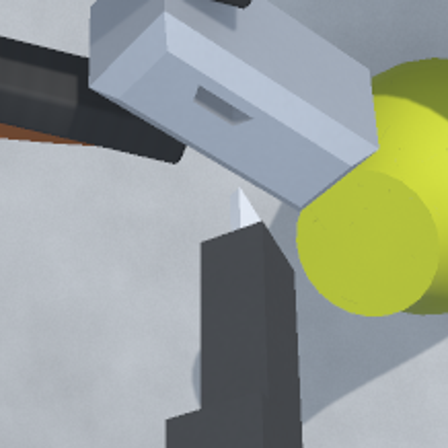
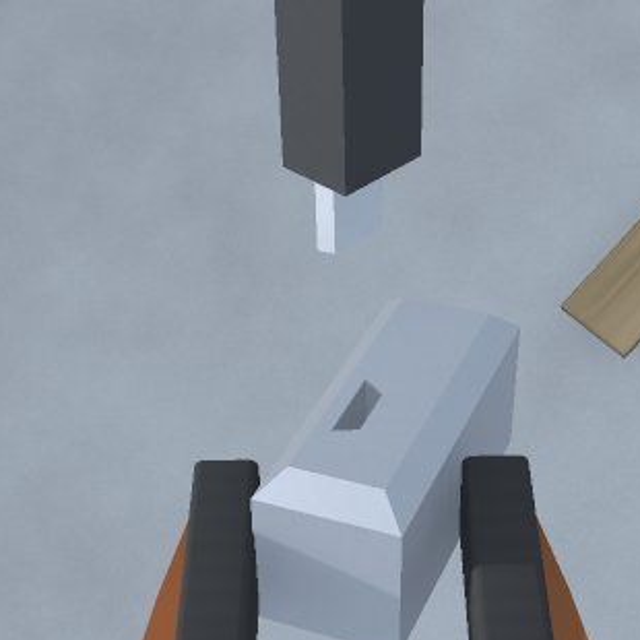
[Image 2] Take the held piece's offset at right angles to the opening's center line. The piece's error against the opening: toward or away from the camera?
Away

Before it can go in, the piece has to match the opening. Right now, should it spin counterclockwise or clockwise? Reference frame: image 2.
counterclockwise

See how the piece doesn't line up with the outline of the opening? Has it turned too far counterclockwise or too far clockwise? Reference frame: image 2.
clockwise

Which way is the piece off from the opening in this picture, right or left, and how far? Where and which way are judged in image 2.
Left, 0.6 mm

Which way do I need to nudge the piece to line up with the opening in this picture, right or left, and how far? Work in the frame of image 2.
Right, 0.6 mm

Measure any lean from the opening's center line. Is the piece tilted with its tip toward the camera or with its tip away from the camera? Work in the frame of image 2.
It's tilted 2° with its tip away from the camera.
